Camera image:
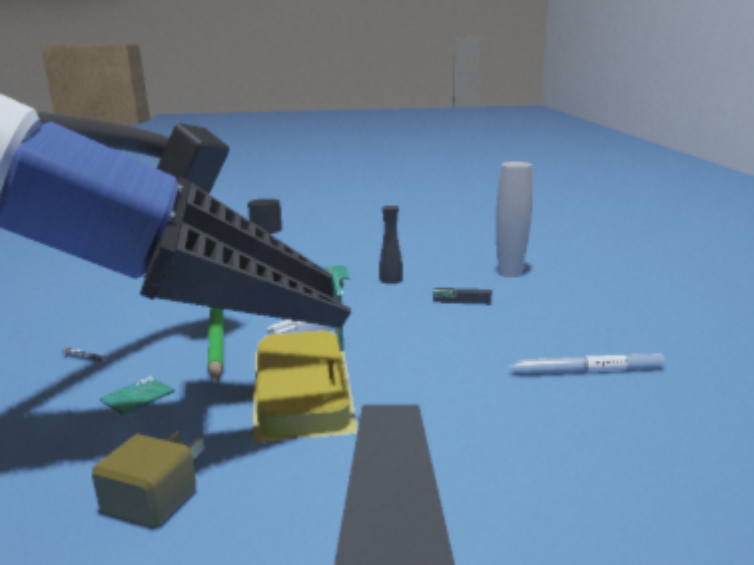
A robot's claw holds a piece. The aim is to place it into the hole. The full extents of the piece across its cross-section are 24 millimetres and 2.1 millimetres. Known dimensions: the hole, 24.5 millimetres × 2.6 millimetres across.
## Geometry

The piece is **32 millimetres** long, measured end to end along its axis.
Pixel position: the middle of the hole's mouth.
(331, 372)

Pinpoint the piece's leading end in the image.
(338, 339)

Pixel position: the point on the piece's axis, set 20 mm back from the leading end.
(337, 304)

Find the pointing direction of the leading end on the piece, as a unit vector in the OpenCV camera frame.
[0.00, 0.87, 0.50]

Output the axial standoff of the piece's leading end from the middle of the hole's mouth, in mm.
22 mm

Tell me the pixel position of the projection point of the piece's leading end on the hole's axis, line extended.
(329, 336)

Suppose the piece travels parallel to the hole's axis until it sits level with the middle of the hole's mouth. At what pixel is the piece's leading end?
(340, 374)

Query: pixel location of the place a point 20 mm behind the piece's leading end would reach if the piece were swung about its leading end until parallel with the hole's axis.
(337, 304)

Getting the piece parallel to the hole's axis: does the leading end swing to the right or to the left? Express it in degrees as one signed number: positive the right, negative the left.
0

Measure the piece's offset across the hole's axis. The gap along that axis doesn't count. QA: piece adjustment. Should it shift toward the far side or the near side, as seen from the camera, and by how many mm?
Far side, 3 mm
